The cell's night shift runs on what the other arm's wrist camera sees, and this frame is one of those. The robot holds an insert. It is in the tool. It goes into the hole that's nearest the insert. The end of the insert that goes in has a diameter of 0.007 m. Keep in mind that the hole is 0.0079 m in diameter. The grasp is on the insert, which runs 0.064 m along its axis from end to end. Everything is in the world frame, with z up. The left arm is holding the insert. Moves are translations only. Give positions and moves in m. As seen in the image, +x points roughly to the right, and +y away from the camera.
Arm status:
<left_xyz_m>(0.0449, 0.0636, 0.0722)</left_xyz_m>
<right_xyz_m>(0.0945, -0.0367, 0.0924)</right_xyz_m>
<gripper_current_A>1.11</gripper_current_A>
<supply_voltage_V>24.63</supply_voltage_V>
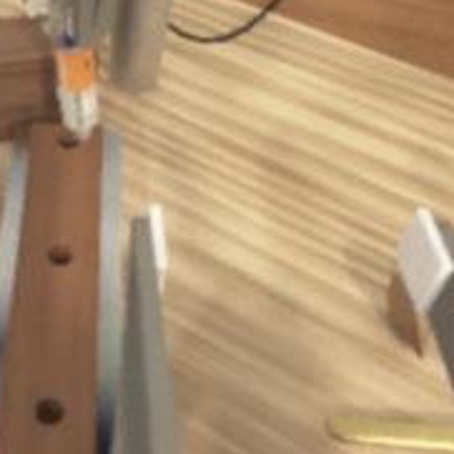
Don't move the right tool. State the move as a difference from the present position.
(0.0000, 0.0000, 0.0000)
